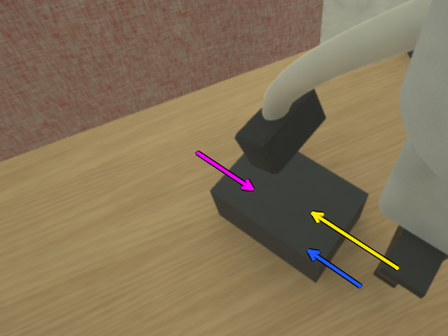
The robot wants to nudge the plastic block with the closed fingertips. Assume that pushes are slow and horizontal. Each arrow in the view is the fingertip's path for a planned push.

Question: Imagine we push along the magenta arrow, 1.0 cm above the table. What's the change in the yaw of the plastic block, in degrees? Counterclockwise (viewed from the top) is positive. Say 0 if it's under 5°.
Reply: 0
